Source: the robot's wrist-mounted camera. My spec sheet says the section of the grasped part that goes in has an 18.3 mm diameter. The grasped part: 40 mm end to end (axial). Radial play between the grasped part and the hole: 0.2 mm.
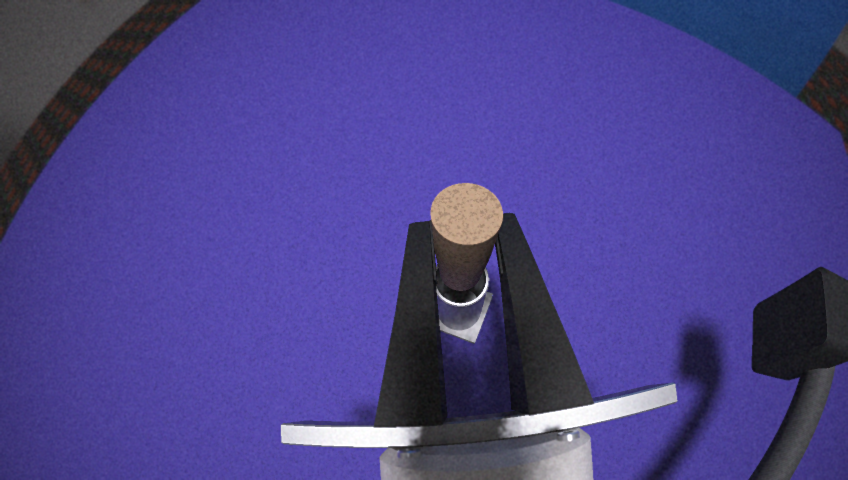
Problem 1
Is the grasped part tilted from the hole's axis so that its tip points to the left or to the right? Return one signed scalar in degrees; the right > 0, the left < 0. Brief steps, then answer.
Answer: Tip at (460, 271)
30 mm back along its center line: (465, 230)
If it were straight, that would be at (461, 235)
The difference has a component of 3.0 px to the right
At about 3.47 px/mm, that's 3.0 / 3.47 = 0.9 mm
Its top leans asin(0.9 / 30) = 2° that way, so its tip points to the left
Answer: -2
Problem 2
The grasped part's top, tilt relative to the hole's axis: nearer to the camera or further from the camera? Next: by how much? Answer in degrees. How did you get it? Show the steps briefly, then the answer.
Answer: Tip at (460, 271)
30 mm back along its center line: (465, 230)
If it were straight, that would be at (461, 235)
The difference has a component of 4.8 px further from the camera
At about 3.11 px/mm, that's 4.8 / 3.11 = 1.5 mm
Its top leans asin(1.5 / 30) = 3° that way, so its tip points nearer to the camera
Answer: 3 deg further
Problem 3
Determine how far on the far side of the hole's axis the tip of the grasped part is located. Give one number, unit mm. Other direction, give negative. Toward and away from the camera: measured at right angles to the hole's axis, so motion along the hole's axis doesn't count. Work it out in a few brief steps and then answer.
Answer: Tip at (460, 271), hole at (460, 278)
Gap along the axis ≈ 2.6 mm
Pushed straight in, it lands at (460, 273)
Its miss has a component of 4.8 px further from the camera
Scale that way ≈ 2.57 px/mm
Offset = 4.8 / 2.57 = 1.9 mm
Answer: 1.9
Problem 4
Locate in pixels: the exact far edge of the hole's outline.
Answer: (461, 255)
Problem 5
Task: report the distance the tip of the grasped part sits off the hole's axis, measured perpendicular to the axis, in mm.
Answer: 1.9
